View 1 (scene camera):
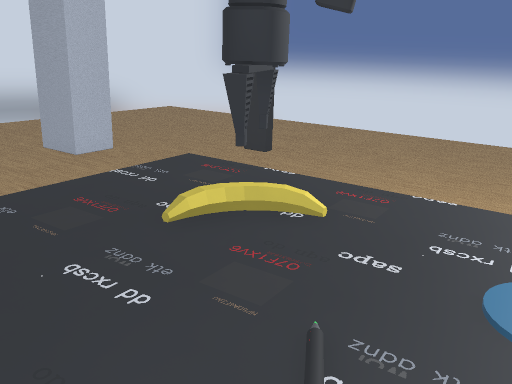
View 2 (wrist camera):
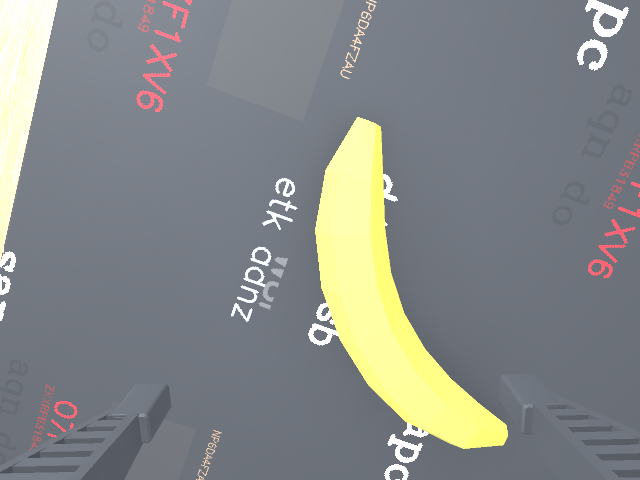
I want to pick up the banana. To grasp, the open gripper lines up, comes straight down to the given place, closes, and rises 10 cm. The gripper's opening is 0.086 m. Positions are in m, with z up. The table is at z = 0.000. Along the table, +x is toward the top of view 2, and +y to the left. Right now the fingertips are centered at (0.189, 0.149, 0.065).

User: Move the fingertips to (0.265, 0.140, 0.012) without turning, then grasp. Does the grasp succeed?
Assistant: No.

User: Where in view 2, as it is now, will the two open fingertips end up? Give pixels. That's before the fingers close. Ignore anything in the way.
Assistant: (231, 109) and (484, 99)

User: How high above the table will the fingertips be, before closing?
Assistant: 0.012 m
